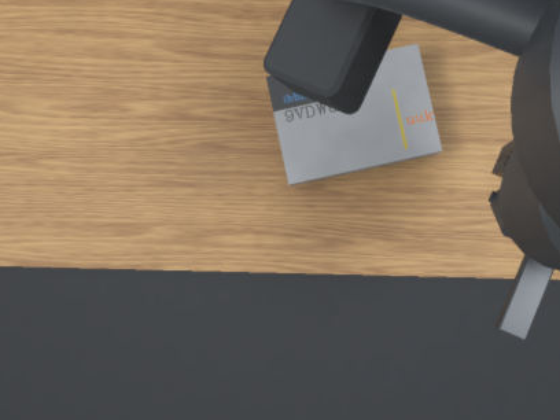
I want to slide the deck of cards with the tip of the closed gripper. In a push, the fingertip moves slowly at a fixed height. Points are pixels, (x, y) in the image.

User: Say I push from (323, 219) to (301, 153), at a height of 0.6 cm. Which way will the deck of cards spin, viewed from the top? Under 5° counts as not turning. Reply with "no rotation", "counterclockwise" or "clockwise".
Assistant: clockwise
